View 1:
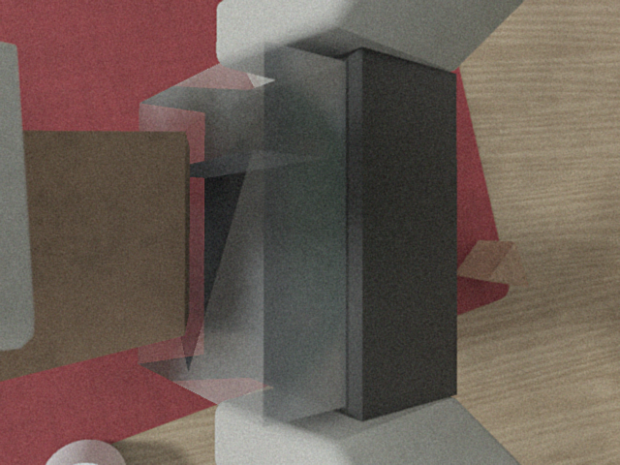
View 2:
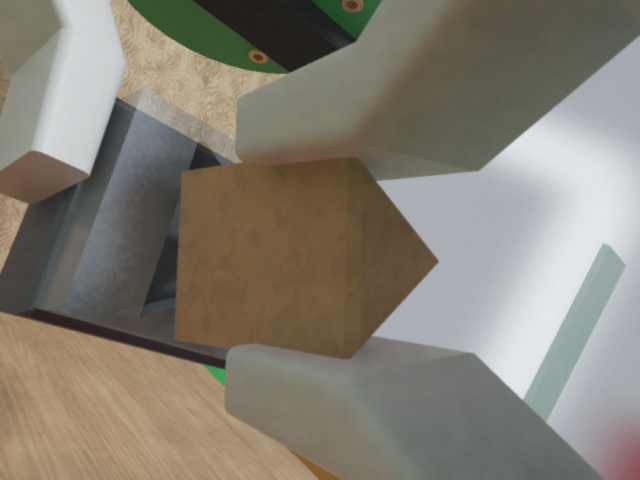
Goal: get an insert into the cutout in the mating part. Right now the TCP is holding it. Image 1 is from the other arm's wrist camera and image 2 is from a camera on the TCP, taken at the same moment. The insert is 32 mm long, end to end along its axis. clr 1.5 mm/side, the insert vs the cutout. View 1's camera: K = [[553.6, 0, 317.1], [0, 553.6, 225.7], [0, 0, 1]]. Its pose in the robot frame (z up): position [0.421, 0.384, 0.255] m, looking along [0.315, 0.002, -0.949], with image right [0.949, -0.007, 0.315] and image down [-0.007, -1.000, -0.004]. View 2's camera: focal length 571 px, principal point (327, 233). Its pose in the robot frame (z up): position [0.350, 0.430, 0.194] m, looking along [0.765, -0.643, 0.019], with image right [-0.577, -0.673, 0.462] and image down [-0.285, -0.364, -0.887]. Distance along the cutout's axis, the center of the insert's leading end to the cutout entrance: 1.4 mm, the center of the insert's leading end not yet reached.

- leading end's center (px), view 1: (167, 224)
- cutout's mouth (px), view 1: (188, 233)
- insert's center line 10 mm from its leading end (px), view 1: (83, 233)
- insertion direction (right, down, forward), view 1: [0.78, 0.01, 0.62]
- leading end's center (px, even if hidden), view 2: (211, 256)
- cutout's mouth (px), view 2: (217, 241)
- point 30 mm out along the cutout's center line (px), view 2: (358, 233)
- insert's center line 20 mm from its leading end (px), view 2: (310, 257)
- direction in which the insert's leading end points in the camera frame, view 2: [-0.77, 0.02, 0.64]
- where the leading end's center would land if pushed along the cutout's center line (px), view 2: (206, 256)
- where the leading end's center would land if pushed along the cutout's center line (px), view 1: (178, 224)

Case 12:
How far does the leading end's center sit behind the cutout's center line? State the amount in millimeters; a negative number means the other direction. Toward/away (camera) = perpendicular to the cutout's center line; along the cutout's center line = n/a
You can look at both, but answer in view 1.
2.9

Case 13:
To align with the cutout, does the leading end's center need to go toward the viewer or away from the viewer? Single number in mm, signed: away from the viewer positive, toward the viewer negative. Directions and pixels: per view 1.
-2.9

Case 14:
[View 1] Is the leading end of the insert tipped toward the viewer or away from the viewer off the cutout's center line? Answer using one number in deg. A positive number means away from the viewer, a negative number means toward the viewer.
2

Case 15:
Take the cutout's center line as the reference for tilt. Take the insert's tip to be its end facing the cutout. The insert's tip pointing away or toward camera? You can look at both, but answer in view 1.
away

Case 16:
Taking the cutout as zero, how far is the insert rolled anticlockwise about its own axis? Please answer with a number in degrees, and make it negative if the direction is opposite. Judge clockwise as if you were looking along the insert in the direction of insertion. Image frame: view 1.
17

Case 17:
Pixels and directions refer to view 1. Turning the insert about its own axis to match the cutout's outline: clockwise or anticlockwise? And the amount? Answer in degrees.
17° clockwise

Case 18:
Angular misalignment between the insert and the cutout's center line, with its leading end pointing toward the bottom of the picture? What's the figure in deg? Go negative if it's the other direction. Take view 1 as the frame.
-6

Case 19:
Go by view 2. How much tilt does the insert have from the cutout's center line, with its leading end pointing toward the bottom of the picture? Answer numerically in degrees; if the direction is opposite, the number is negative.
-1

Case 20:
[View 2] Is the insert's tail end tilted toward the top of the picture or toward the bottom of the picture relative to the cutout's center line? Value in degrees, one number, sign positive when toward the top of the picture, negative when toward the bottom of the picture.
-1
